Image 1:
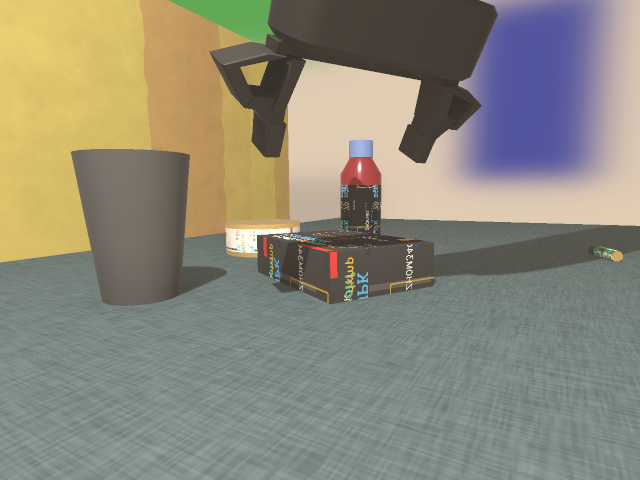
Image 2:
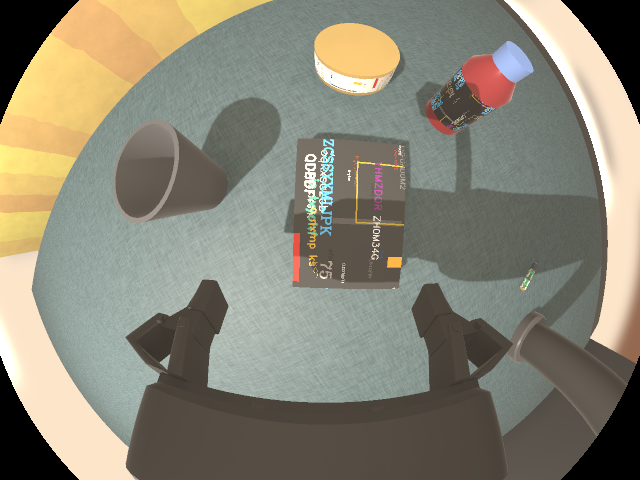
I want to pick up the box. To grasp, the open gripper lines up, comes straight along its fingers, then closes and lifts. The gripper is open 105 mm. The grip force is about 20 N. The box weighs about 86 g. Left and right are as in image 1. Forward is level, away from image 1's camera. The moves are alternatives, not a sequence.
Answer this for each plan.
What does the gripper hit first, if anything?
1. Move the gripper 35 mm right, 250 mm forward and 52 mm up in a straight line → Nothing
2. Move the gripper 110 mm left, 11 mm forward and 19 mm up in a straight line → Nothing
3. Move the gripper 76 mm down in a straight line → The box
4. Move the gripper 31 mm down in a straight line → Nothing
